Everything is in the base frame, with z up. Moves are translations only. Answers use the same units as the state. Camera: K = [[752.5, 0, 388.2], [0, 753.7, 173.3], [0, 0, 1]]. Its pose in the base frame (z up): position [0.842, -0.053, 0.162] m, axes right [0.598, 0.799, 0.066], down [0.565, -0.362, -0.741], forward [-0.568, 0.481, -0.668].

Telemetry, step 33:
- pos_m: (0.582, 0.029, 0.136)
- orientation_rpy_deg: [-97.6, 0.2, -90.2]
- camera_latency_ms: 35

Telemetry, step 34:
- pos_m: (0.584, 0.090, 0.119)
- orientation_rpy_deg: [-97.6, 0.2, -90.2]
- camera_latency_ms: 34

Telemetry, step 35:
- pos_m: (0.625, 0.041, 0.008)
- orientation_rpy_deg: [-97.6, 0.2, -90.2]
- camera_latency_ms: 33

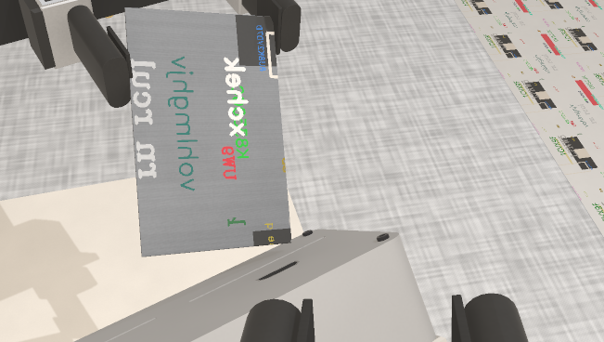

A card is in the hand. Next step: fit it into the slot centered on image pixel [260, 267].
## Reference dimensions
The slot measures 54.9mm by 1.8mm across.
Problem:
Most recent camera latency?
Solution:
33 ms
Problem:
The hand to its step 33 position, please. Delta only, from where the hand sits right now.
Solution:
(-0.043, -0.012, 0.128)
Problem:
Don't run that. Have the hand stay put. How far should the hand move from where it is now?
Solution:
(0.000, 0.000, 0.000)
